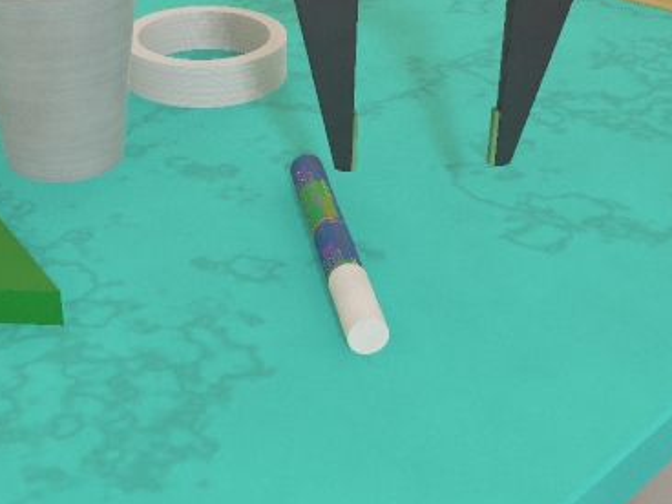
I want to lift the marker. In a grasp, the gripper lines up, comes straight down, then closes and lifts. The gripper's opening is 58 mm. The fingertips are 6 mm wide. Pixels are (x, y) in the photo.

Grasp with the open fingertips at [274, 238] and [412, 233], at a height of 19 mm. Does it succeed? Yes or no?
No
